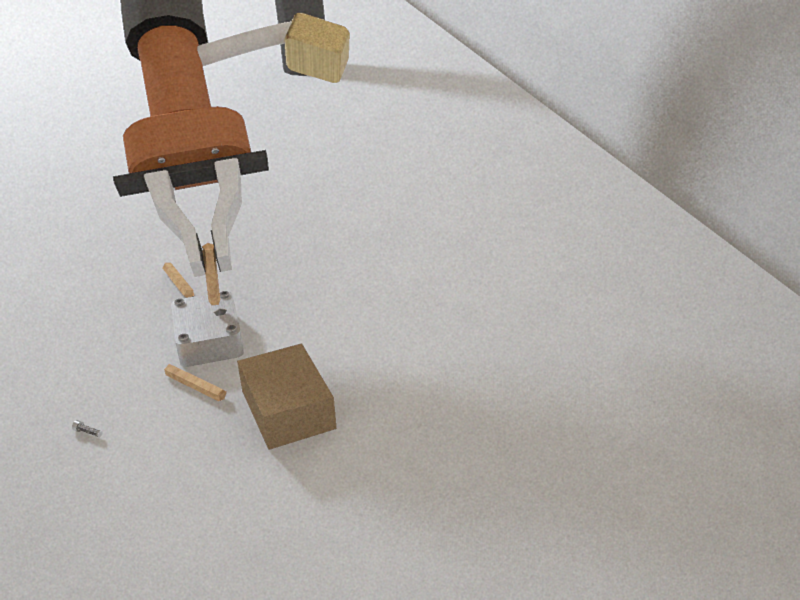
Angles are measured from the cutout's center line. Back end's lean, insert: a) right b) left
a
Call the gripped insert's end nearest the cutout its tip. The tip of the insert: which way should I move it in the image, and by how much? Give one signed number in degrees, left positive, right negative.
-3°
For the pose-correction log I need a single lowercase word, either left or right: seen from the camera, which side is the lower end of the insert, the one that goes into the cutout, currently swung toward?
left
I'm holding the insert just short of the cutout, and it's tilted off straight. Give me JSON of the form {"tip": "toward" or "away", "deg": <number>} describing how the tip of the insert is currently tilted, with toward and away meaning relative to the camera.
{"tip": "away", "deg": 10}
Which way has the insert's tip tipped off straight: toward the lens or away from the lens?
Away from the lens, by 10°.
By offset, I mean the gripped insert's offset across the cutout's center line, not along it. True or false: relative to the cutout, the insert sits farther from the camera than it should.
True
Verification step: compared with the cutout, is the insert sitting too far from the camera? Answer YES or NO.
YES
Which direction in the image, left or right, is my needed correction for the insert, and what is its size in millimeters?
Right, 3 mm
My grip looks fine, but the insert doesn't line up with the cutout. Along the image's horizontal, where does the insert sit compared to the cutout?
To the left of it.
